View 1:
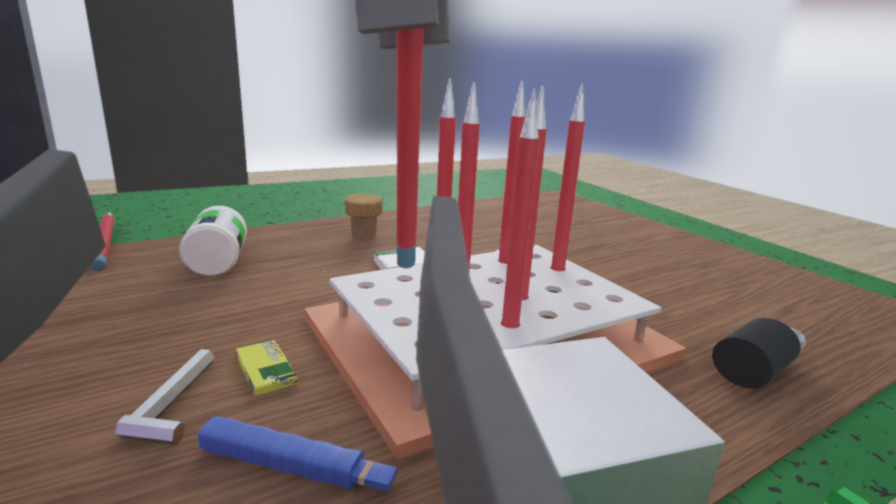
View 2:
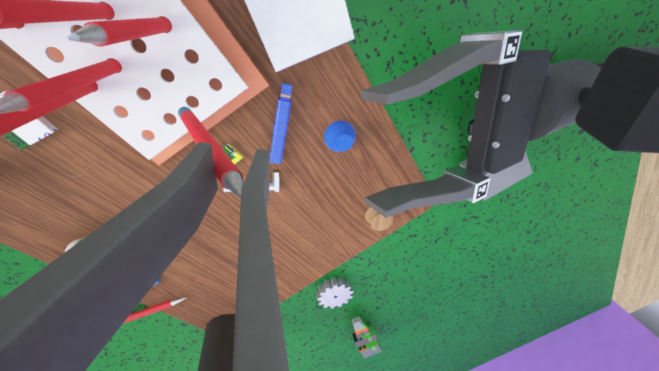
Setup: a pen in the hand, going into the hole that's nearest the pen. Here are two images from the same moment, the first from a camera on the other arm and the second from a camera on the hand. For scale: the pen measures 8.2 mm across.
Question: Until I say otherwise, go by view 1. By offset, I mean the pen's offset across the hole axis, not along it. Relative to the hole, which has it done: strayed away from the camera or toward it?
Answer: toward
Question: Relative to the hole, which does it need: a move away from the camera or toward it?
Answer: away
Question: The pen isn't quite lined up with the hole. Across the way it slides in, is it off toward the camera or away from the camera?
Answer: toward
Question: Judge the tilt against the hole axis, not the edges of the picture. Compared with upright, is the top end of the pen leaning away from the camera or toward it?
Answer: toward
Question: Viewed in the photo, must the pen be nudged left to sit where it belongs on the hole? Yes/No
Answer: Yes
